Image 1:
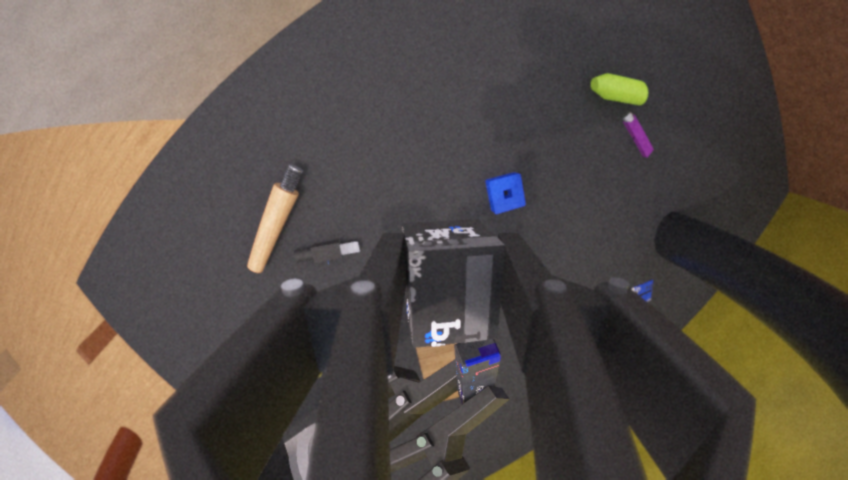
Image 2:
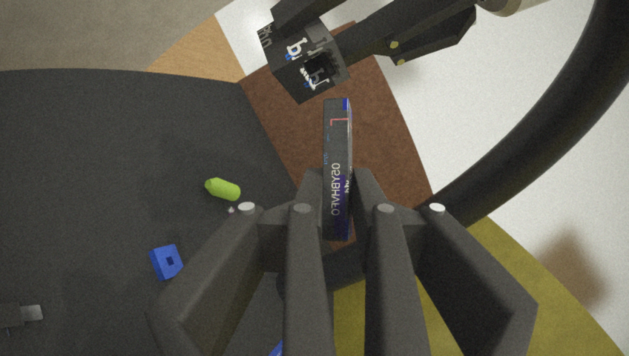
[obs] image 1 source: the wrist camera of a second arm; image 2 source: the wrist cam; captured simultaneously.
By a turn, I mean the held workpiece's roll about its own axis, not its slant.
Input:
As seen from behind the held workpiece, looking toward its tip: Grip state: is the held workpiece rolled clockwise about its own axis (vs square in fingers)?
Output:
No
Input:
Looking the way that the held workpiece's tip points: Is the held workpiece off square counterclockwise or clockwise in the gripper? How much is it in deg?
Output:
Counterclockwise, 11°
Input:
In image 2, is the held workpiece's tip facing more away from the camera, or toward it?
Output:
Away
